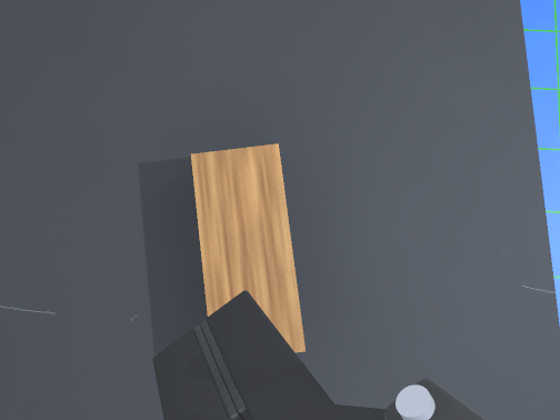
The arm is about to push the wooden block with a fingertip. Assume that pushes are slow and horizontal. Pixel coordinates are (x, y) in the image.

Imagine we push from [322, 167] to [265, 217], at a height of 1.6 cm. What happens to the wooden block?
It slides, and turns counterclockwise by about 25° (seen from above).
